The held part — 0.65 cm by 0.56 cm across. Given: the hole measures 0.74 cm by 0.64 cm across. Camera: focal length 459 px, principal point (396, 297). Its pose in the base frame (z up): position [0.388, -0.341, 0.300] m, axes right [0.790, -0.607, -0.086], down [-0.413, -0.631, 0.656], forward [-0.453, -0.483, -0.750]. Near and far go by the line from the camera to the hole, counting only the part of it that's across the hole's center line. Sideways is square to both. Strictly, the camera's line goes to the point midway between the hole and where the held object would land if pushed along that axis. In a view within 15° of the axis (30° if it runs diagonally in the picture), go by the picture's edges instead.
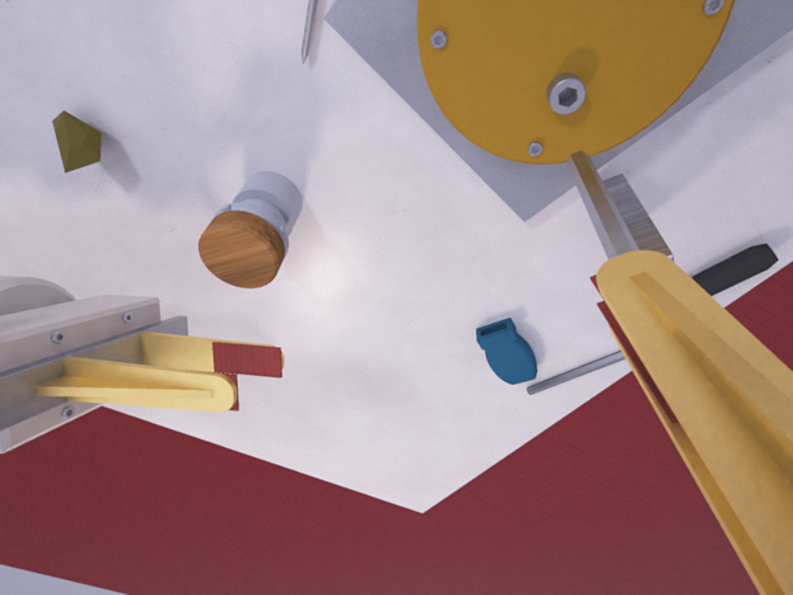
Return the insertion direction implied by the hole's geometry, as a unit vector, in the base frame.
[0.00, 0.00, -1.00]
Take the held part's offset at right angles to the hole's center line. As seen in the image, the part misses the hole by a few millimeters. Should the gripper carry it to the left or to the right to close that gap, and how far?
To the right, 6 mm
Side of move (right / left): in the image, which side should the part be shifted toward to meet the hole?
Right
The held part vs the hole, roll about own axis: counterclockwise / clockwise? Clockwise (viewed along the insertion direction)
clockwise
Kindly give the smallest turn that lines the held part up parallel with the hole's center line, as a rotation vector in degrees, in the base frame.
[-1, 0, 0]
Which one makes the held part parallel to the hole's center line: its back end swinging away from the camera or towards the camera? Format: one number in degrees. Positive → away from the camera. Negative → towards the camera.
-1
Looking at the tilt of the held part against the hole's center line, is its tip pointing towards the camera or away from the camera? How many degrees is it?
towards, 1°
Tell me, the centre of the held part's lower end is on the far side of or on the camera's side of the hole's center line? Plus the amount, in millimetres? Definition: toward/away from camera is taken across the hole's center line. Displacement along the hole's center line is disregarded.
far side, 1 mm
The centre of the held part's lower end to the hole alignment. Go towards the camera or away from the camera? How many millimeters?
towards, 1 mm
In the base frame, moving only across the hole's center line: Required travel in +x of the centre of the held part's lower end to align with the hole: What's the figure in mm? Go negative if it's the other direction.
6
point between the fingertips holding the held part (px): (625, 279)
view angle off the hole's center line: 22°
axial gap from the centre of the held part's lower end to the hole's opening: 43 mm
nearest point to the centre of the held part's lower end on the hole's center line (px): (596, 146)
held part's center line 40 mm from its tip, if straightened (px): (614, 234)
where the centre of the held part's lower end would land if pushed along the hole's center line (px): (552, 108)
